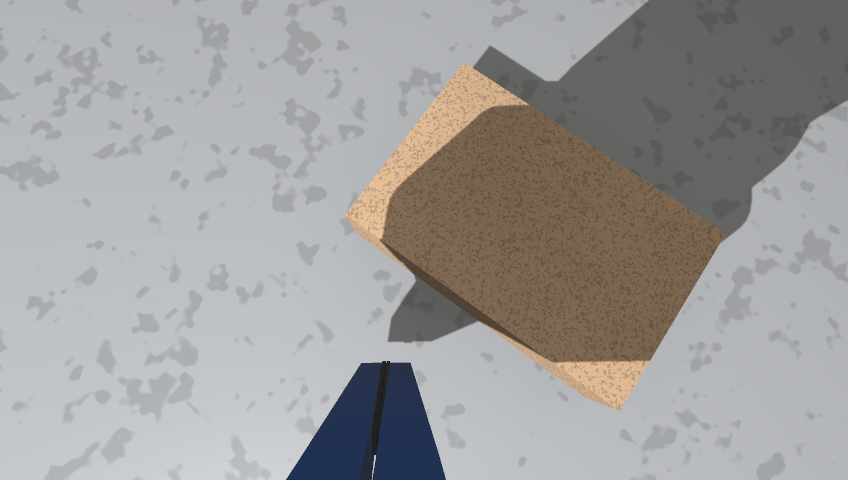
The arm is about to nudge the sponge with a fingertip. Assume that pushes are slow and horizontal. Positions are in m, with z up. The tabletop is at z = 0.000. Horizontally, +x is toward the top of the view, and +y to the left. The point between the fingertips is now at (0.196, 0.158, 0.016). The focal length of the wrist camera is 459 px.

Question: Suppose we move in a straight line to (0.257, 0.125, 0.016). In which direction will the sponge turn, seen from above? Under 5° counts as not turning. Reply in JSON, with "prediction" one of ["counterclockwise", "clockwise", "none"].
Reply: {"prediction": "clockwise"}

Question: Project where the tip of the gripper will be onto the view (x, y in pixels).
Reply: (480, 191)

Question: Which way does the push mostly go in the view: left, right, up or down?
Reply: up

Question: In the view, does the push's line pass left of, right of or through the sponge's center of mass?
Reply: Left of it

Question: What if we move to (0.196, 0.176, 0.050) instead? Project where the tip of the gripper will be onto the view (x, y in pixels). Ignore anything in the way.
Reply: (306, 381)

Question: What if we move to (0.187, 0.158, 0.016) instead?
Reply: (386, 397)

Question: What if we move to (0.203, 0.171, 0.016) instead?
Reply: (348, 349)
